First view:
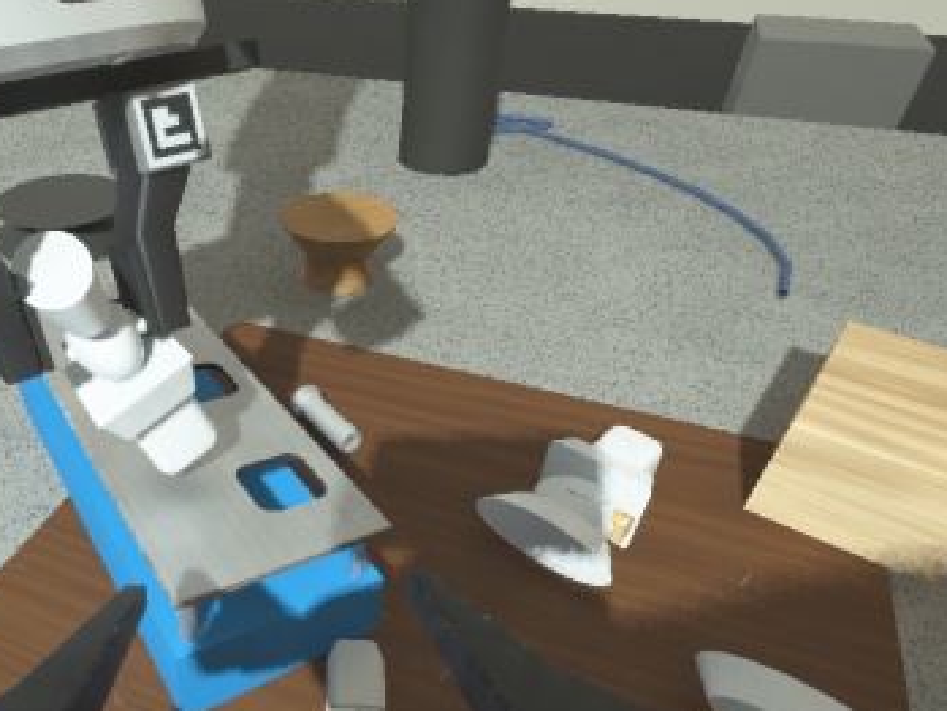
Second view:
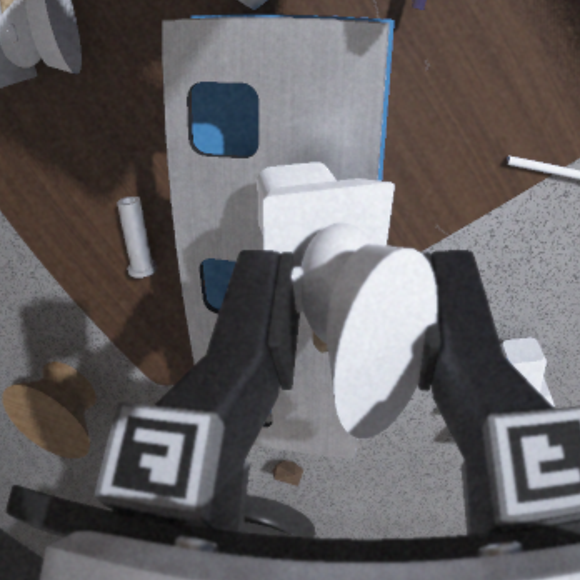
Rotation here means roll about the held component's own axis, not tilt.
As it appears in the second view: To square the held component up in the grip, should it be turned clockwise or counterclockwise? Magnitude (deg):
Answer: counterclockwise, 6°
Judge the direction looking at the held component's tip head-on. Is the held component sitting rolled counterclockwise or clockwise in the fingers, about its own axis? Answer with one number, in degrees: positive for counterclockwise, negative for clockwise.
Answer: 6
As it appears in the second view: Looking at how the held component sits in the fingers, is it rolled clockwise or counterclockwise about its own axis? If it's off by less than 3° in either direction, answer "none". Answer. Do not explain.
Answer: clockwise
